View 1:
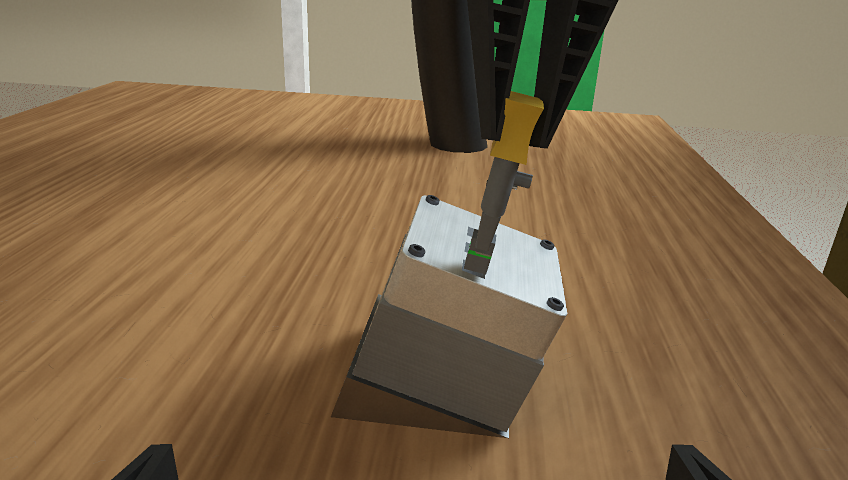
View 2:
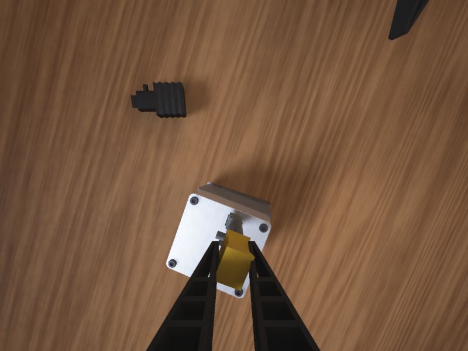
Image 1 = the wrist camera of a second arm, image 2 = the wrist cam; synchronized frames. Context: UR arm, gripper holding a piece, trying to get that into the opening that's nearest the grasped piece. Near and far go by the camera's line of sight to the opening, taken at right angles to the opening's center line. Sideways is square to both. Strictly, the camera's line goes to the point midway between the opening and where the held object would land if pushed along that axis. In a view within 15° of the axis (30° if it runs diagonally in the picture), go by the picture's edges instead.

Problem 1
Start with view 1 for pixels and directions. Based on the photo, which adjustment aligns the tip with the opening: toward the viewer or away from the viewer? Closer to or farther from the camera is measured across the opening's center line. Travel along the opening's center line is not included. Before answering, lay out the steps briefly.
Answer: View 1: tip at [475, 266], opening at [473, 269]
View 2: tip at [233, 219], opening at [232, 221]
Let g be the gap along the axis, d the offset away from view 1's camera, and s the offset to the right in view 1
s ≈ 0.3 mm
In view 1 it looks 1.0 mm out along the axis: 0.9 g + 0.44 d = 1.0
In view 2 it looks -2.2 mm out along the axis: 0.3 g + 0.95 d - 0.08 s = -2.2
Solving: g = 2.6 mm, d = -3.1 mm
So: Away
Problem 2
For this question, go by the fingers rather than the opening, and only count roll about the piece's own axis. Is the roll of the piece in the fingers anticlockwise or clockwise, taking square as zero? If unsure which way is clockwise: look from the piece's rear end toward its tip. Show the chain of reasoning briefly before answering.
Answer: Across its tip, its midline runs from [465, 264] to [486, 269]
Square in the fingers, that would run from [465, 265] to [485, 267]
So it's rolled about 21° clockwise
So: Clockwise
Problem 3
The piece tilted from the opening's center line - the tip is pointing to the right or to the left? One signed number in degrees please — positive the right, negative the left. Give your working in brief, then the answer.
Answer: Tip at [475, 266]
50 mm back along its center line: [511, 144]
If it were straight, that would be at [529, 150]
The difference has a component of 18.6 px to the left
At about 2.86 px/mm, that's 18.6 / 2.86 = 6.5 mm
Its rear end leans asin(6.5 / 50) = 7° that way, so its tip points to the right
So: +7
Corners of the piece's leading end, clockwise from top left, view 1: [466, 259], [486, 265], [485, 274], [464, 268]
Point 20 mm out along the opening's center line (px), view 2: [228, 230]
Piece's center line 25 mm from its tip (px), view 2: [233, 231]
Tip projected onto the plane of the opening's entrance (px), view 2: [234, 218]
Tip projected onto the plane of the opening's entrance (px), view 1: [473, 272]
